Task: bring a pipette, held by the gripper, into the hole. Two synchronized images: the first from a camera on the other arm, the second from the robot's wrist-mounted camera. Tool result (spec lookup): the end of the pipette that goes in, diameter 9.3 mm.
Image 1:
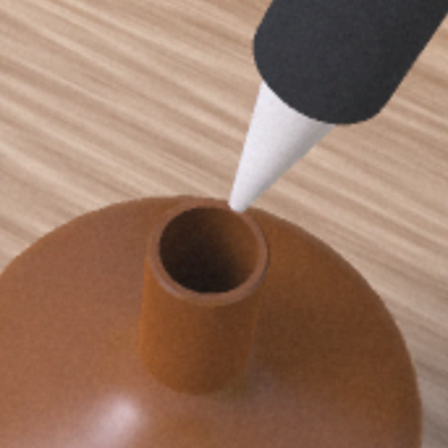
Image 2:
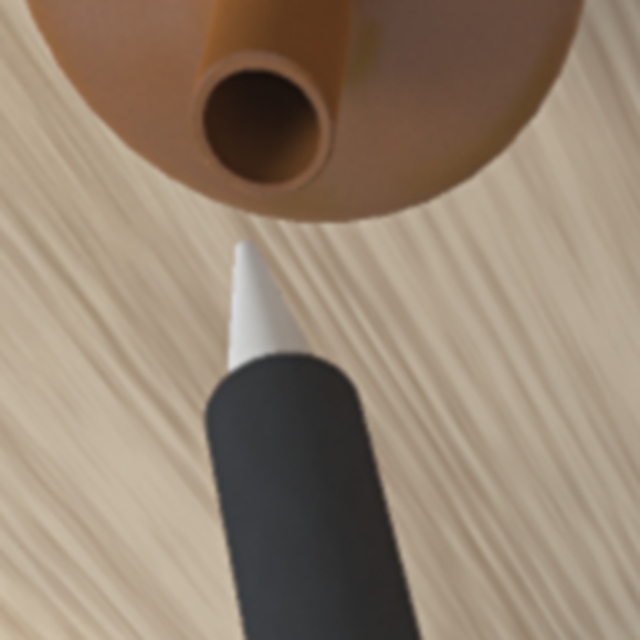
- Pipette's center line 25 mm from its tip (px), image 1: (334, 44)

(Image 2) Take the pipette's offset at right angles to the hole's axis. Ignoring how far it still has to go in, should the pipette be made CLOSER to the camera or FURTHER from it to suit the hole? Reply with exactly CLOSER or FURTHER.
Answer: CLOSER
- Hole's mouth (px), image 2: (261, 128)

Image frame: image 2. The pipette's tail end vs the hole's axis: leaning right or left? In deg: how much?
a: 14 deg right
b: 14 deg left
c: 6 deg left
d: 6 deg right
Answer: a

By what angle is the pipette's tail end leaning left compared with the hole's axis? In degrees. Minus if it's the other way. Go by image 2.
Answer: -14
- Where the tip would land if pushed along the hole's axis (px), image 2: (262, 165)
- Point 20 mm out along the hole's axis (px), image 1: (224, 145)
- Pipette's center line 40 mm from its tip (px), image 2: (318, 572)
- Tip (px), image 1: (238, 204)
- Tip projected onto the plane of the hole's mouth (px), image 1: (225, 275)
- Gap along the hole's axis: 14.3 mm
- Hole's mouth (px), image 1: (208, 249)
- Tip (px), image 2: (246, 249)

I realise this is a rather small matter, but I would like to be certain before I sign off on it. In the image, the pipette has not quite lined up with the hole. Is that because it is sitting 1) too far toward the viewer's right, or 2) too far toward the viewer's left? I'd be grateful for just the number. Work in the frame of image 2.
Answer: 1

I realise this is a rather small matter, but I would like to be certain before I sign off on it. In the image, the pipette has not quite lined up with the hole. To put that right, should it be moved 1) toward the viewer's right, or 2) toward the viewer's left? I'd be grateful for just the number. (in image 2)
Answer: 2
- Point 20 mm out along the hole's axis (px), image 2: (237, 247)

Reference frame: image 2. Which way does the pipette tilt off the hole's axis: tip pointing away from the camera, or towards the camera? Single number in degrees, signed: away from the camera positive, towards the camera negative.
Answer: -1

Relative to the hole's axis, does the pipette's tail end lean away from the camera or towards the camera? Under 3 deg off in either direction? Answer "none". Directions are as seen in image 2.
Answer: none

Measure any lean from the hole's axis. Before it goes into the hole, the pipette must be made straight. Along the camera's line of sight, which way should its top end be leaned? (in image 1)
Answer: Toward the camera

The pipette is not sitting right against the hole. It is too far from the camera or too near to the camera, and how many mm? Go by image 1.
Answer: Too near to the camera, by 2.8 mm.

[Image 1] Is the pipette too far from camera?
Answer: No
